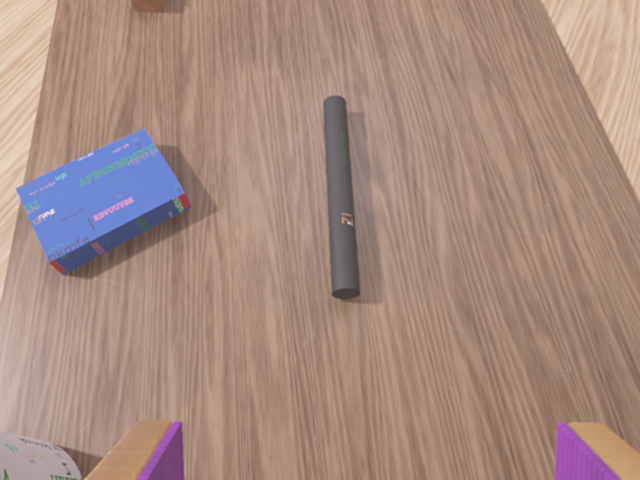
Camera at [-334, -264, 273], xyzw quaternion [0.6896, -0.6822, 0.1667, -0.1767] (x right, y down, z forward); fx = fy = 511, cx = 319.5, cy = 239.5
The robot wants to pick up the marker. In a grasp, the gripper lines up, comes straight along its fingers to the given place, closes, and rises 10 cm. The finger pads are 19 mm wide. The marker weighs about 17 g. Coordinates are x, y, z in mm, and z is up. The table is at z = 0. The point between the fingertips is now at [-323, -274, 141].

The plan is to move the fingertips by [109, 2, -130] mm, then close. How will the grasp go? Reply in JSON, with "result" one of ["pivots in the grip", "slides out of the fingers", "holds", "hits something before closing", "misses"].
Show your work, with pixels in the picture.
Open fingertips: [263, 270] and [420, 270]
Their height above the table: 11 mm
Way in: clear.
The fingers overlap it by 11 mm from their tips.
Width at the pads: 15 mm
Once gripped, the pads press on it head-on.
Weight: about 17 g
Center of mass: [339, 189]
The pads can hold that.
Answer: {"result": "holds"}
